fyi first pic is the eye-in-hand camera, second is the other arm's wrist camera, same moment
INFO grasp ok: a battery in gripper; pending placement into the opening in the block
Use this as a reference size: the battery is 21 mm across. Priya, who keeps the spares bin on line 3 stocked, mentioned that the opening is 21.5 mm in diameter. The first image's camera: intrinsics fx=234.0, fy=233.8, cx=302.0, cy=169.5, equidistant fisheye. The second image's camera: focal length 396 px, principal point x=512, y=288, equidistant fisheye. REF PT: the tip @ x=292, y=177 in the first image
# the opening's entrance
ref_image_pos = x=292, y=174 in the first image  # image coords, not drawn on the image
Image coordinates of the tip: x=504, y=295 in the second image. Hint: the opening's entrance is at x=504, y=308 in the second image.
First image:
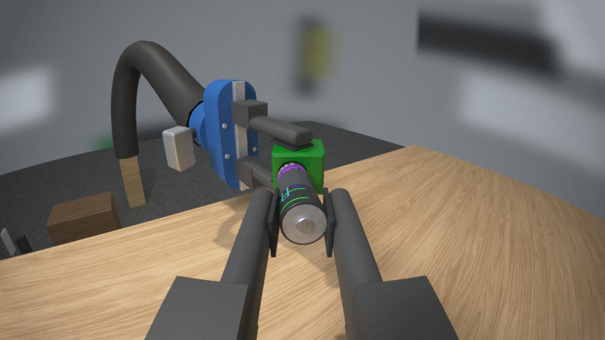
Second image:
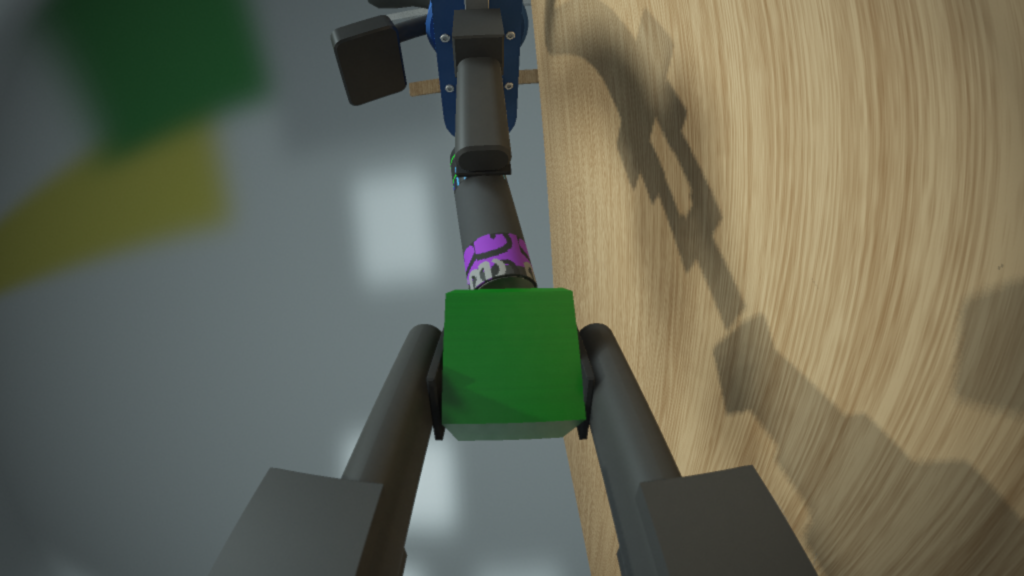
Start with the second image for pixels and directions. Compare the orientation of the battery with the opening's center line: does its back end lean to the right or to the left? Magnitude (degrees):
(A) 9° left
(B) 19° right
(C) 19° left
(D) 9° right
A

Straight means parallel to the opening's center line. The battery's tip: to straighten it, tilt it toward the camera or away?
Away, by 6°.

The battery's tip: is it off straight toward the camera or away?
Toward, by 6°.
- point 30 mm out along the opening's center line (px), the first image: x=290, y=195
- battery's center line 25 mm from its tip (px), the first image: x=295, y=189
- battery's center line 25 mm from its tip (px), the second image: x=491, y=235
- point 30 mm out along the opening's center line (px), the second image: x=502, y=227
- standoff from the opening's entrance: 4.3 mm
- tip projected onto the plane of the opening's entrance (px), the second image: x=504, y=308
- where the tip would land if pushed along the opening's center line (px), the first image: x=292, y=174
